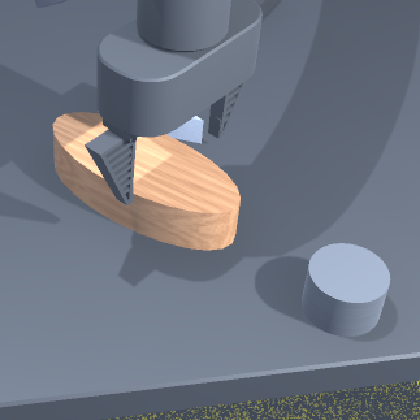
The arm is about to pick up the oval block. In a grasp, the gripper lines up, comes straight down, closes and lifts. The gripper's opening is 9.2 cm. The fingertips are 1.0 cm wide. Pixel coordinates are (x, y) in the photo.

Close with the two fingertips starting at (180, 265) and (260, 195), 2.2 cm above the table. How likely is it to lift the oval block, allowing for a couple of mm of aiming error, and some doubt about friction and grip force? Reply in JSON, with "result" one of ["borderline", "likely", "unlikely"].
{"result": "unlikely"}
